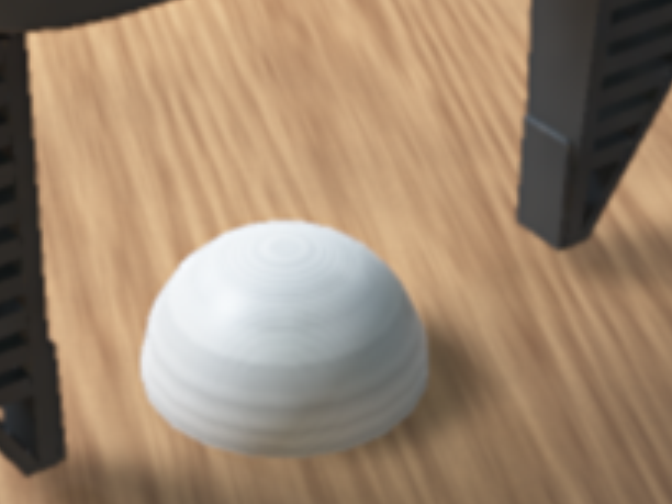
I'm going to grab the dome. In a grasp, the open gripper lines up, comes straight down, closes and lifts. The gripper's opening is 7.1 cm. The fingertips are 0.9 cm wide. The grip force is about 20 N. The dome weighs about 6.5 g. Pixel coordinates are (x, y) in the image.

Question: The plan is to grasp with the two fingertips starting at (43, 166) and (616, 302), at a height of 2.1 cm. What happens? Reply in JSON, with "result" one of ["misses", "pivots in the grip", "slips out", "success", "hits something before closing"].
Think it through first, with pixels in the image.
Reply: Way in: clear.
Between the pads: nothing. They close 0.3 cm short of it.
Answer: {"result": "misses"}
